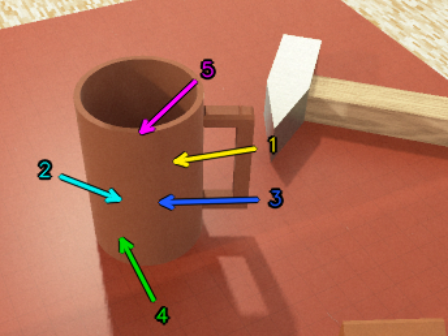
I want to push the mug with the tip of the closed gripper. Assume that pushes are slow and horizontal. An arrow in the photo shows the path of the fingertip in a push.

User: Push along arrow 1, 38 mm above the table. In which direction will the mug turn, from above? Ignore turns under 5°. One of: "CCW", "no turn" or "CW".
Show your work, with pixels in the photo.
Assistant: The push goes from (254, 148) to (176, 161).
In the photo, it goes mostly left.
The center of mass is at (156, 170). Projected to the push's height, it's at (156, 181).
The push's line passes above the center of mass.
Pushing left, above the center of mass, turns it counterclockwise.
Answer: CCW
